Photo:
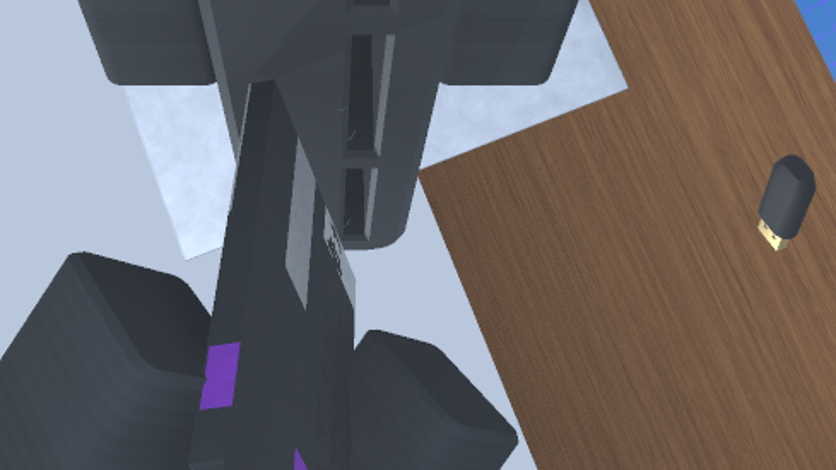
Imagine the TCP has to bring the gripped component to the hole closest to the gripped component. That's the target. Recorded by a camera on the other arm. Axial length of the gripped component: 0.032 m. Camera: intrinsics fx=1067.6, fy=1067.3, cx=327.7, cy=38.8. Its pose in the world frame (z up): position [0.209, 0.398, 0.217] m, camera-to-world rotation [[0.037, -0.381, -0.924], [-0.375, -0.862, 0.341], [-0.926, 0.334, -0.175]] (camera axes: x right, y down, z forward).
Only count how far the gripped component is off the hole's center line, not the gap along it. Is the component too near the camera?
No
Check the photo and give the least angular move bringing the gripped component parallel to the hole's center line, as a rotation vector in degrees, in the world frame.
[4, -10, -24]
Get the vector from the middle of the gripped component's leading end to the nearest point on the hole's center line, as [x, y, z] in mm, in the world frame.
[5.3, -1.4, -4.3]
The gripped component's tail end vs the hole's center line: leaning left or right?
Left
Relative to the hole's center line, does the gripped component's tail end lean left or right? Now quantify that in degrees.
2° left
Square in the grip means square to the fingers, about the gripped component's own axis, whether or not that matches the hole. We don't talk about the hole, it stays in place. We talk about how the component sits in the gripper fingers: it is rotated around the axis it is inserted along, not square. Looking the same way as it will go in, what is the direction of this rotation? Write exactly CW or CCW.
CW
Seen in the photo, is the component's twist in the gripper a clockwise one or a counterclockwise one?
It's a clockwise twist.
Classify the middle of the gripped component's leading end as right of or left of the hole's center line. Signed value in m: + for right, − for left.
-0.0048
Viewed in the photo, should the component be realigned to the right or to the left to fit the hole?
Right
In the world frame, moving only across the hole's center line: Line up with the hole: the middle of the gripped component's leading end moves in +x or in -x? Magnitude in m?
0.0053 m +x
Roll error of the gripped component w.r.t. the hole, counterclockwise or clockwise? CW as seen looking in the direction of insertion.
Counterclockwise
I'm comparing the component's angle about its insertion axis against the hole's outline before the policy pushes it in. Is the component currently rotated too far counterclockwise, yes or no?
Yes.
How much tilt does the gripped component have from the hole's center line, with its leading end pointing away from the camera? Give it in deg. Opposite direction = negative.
26
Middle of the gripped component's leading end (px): (306, 187)
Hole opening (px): (364, 104)
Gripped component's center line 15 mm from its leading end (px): (294, 337)
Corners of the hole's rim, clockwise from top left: (352, 38), (387, 38), (374, 155), (347, 155)
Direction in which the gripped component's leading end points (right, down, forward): [0.04, -0.61, 0.79]
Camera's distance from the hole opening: 8.7 cm
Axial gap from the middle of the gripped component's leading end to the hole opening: 0.0054 m
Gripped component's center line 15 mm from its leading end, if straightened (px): (304, 374)
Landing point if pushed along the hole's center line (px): (307, 127)
